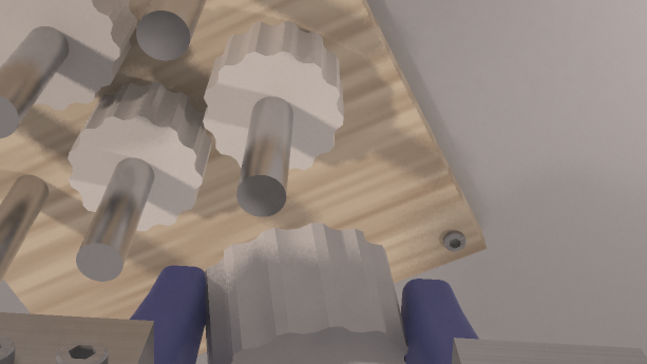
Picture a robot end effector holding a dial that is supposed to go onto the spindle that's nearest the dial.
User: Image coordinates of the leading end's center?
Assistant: x=296, y=277
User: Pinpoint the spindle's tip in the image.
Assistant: x=261, y=196
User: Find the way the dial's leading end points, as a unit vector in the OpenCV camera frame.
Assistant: [-0.13, -0.70, 0.70]
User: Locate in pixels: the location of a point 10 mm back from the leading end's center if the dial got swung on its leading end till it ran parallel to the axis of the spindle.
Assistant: x=293, y=327
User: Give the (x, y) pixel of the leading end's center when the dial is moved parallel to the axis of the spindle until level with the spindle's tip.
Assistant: x=300, y=211
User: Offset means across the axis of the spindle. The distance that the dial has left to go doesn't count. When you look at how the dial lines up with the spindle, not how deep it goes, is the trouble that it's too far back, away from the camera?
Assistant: Yes
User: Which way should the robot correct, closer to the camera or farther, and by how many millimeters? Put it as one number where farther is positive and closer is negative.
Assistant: -2.1 mm
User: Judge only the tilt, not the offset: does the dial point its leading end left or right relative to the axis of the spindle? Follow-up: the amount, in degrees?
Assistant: left, 12°
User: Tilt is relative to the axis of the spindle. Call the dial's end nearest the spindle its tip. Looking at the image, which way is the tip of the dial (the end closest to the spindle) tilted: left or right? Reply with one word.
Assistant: left
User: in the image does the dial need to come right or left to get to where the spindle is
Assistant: left
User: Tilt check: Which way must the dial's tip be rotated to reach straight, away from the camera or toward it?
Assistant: The tip must be rotated 20° away from the camera.
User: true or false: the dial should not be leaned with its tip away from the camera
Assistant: false
